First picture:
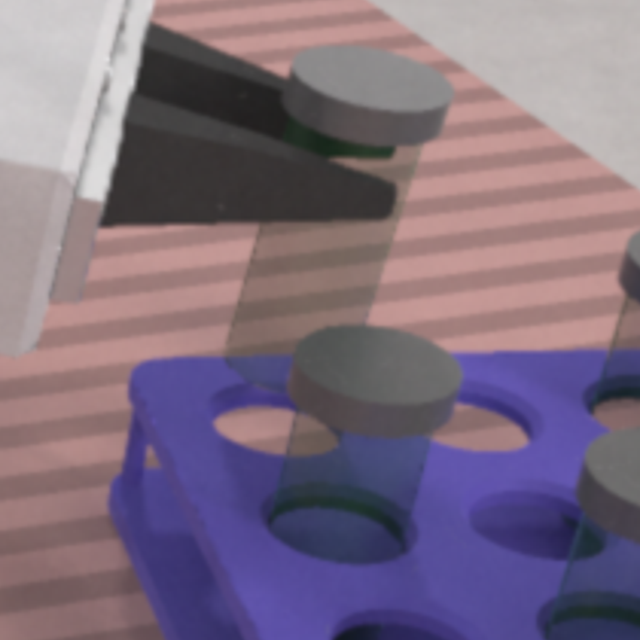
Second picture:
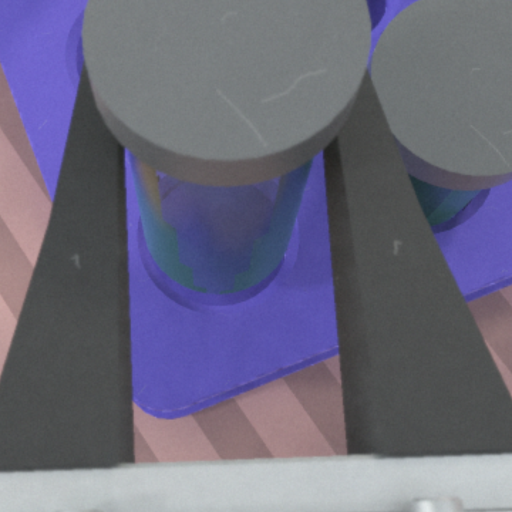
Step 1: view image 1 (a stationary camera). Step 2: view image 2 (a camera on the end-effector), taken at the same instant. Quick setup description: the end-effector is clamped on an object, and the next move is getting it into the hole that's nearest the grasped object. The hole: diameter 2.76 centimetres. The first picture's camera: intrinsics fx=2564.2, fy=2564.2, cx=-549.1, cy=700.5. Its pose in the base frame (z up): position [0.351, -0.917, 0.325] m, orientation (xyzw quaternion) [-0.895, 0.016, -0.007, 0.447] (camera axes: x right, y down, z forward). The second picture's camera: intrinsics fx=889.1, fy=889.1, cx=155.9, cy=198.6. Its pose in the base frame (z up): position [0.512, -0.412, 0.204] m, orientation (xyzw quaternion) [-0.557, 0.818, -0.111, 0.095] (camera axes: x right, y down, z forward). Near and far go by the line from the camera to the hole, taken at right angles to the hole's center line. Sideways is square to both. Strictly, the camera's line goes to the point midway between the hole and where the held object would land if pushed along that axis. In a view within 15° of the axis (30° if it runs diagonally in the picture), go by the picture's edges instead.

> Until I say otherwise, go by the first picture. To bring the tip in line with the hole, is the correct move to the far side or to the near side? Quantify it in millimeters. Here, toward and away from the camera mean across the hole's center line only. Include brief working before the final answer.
The first picture: tip at (284, 367), hole at (279, 417)
The second picture: tip at (217, 224), hole at (217, 234)
Let g be the gap along the axis, d the offset away from the first picture's camera, and s the offset to the right in the first picture
s ≈ -1.2 mm
In the first picture it looks 10.7 mm out along the axis: 0.87 g + 0.49 d = 10.7
In the second picture it looks -0.4 mm across the axis (right is positive): -0.99 d - 0.14 s = -0.4
Solving: g = 12.0 mm, d = 0.6 mm
=> Near side, 0.6 mm

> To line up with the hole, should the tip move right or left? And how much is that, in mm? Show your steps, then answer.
Tip at (284, 367), hole at (279, 417)
Gap along the axis ≈ 12.0 mm
Pushed straight in, it lands at (274, 415)
Its miss has a component of 5.6 px left
Scale that way ≈ 4.73 px/mm
Offset = 5.6 / 4.73 = 1.2 mm
=> Right, 1.2 mm

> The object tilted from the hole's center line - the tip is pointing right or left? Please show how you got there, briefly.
Tip at (284, 367)
50 mm back along its center line: (348, 156)
If it were straight, that would be at (331, 155)
The difference has a component of 17.3 px right
At about 5.07 px/mm, that's 17.3 / 5.07 = 3.4 mm
Its rear end leans asin(3.4 / 50) = 4° that way, so its tip points left
=> Left
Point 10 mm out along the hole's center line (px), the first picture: (288, 378)
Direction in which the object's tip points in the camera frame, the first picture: [-0.07, 0.79, 0.60]
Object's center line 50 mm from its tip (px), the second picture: (222, 98)
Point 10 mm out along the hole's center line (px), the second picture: (219, 220)
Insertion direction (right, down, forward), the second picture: [0.03, 0.29, 0.96]
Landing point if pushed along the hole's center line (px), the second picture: (215, 240)

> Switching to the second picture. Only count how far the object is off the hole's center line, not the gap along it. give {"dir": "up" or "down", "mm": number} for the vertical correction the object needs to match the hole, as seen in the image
{"dir": "up", "mm": 1.2}

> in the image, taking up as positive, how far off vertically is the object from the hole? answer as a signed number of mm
-1.2 mm
